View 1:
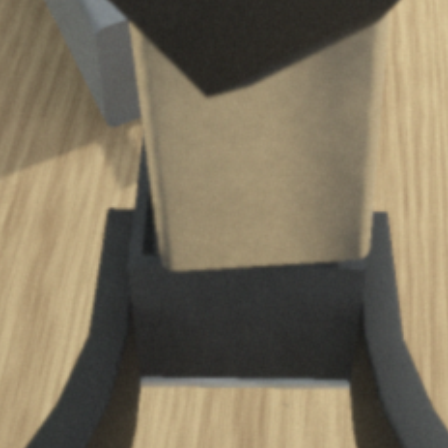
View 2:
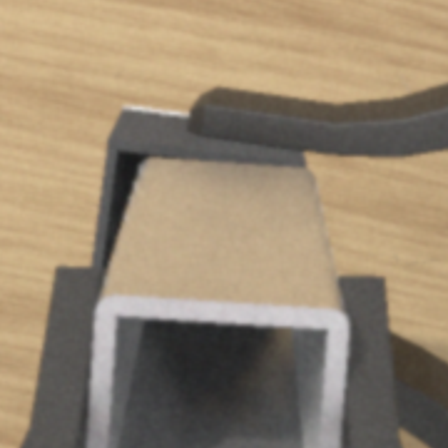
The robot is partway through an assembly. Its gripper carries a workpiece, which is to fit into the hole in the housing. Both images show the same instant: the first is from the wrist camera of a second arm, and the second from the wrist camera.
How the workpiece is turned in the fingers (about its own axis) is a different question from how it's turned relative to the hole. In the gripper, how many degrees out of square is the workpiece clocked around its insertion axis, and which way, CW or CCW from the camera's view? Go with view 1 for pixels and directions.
2° CW

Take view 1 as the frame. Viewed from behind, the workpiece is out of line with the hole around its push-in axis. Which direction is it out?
Counterclockwise

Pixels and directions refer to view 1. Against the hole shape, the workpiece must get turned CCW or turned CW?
CW

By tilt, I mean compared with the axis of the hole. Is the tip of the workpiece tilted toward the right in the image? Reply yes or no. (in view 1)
yes

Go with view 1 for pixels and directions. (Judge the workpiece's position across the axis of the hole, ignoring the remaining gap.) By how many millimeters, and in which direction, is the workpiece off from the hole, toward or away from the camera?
3.2 mm toward the camera

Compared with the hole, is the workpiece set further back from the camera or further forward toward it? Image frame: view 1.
Further forward

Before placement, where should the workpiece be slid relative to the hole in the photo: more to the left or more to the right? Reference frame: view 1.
It should be slid more to the left.
